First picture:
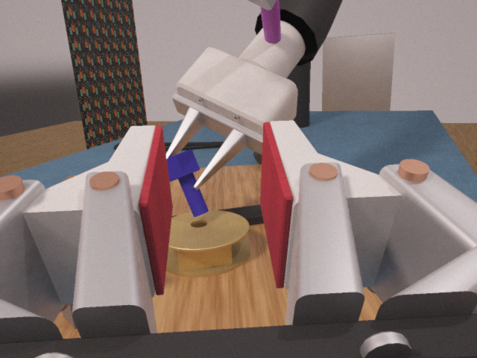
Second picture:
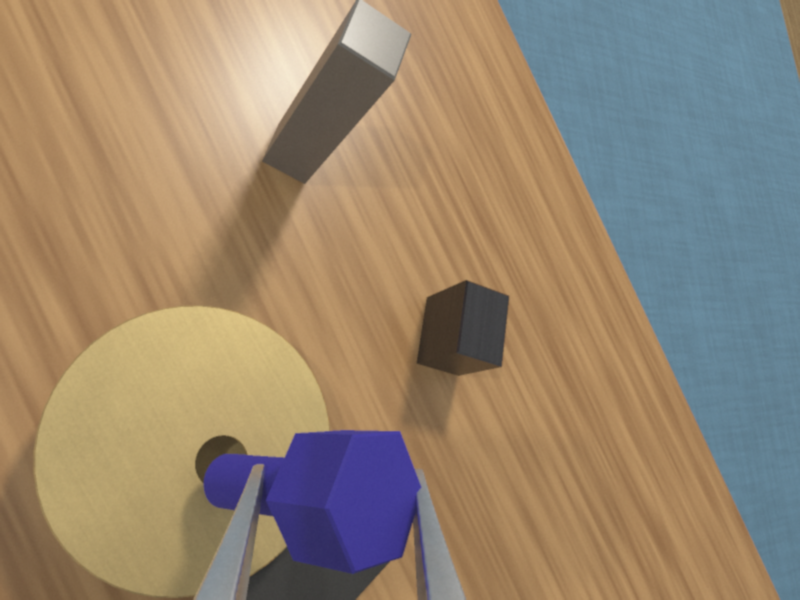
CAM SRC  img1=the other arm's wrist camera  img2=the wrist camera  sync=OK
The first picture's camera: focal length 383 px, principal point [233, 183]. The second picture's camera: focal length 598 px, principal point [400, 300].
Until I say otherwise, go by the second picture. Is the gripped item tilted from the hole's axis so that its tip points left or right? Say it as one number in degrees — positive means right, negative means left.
-23
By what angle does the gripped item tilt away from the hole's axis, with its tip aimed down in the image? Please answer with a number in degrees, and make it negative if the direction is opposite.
-2
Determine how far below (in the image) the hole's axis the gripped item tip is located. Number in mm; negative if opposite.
+4.3
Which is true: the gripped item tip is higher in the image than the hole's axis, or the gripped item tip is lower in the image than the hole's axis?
lower
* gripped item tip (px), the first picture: [201, 213]
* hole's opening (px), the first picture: [199, 223]
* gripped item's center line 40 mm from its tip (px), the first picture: [181, 165]
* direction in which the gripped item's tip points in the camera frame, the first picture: [0.37, 0.92, 0.07]
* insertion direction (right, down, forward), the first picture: [0.05, 0.95, 0.30]
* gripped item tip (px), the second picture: [226, 480]
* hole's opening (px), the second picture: [222, 461]
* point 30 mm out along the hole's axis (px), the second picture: [253, 463]
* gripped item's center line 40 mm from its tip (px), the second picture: [348, 494]
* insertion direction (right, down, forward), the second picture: [-0.47, 0.22, 0.85]
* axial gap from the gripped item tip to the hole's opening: 6.6 mm
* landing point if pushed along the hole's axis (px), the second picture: [220, 479]
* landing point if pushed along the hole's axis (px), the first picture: [201, 221]
